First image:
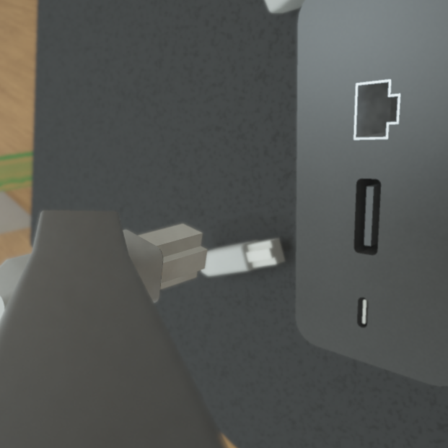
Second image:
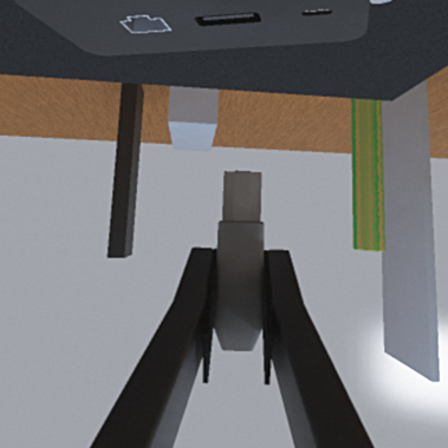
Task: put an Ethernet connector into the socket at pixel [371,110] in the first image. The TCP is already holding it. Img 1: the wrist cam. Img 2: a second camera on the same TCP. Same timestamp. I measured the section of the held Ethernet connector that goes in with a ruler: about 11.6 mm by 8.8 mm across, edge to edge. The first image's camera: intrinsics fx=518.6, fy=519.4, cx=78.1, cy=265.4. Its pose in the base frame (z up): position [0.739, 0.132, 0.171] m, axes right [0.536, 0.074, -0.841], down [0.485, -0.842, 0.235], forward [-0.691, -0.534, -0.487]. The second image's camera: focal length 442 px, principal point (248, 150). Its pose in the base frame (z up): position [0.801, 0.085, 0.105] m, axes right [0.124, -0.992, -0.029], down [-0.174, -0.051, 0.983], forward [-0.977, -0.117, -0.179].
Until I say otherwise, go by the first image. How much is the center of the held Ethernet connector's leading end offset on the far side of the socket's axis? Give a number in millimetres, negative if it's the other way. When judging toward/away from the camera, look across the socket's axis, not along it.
24.1
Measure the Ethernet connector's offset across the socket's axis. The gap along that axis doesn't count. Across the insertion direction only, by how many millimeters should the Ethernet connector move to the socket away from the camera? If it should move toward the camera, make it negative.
-24.1 mm
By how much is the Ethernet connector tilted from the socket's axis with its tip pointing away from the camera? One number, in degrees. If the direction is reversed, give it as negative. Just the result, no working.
0
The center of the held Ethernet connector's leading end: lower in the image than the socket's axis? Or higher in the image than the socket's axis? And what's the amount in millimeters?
Lower, 22.2 mm
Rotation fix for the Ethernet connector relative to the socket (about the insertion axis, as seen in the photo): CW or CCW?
CCW
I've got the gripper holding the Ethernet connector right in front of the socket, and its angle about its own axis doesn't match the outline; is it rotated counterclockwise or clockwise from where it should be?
It's rotated 13° clockwise from where it should be.
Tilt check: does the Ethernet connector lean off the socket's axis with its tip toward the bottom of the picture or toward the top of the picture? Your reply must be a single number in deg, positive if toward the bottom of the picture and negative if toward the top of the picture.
0
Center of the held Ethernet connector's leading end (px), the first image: (190, 250)
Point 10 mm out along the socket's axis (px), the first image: (346, 114)
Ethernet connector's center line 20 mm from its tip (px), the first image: (123, 270)
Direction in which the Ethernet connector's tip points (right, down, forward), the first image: [0.84, -0.23, 0.49]
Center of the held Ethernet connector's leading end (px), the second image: (242, 173)
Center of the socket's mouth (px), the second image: (146, 25)
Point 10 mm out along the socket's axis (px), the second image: (143, 56)
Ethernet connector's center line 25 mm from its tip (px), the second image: (240, 254)
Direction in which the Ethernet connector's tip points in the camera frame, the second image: [0.03, -0.98, 0.18]
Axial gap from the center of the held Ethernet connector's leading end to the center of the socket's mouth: 42.7 mm
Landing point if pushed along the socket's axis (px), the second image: (246, 44)
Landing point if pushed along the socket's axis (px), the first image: (302, 216)
